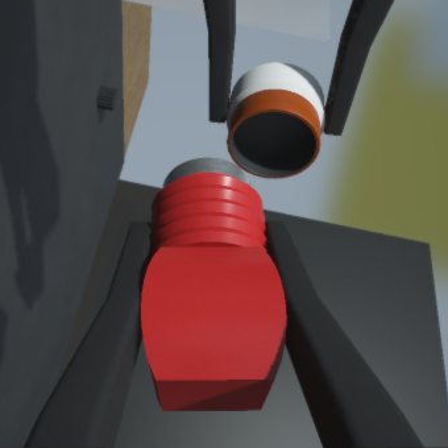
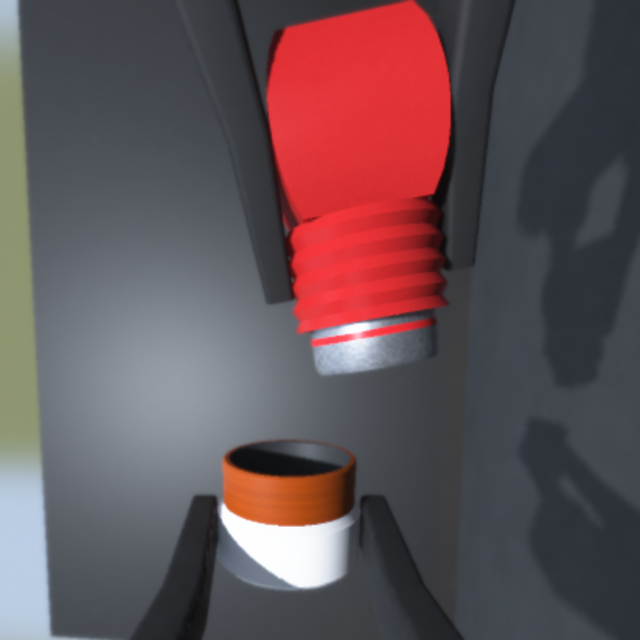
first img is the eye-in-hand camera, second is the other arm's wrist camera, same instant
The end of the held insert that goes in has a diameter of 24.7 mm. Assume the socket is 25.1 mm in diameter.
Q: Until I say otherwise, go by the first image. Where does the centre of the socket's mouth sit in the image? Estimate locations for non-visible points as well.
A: (272, 146)

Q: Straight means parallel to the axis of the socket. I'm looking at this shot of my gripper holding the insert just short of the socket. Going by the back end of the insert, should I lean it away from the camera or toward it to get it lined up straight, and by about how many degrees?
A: Toward the camera, 5°

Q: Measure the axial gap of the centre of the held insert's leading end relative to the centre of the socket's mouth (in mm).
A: 19.5 mm

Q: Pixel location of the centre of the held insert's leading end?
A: (206, 185)

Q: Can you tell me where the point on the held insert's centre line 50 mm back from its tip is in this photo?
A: (212, 362)

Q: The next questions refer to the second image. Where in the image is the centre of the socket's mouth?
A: (289, 456)

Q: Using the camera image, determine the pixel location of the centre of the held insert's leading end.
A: (377, 364)

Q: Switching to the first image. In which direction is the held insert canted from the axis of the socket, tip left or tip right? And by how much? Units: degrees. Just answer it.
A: Left, 10 degrees

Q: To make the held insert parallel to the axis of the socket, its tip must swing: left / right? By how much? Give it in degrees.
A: Right, 10 degrees

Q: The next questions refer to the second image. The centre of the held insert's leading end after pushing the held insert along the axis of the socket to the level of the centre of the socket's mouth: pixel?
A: (371, 455)

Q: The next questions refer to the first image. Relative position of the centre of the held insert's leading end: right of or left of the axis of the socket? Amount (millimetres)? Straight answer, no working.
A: Left, 17.7 mm

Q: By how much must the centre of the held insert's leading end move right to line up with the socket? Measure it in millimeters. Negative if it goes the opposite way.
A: 17.7

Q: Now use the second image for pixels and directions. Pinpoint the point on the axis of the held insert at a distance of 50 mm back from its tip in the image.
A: (340, 94)

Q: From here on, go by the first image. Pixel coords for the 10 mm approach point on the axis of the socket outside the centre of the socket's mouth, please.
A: (270, 168)

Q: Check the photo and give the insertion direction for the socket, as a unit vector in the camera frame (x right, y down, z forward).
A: [0.18, -0.72, 0.68]

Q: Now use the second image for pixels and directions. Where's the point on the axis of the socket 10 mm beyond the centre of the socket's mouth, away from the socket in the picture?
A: (289, 410)

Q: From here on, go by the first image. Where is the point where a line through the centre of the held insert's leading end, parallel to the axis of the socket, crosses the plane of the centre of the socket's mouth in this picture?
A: (215, 141)
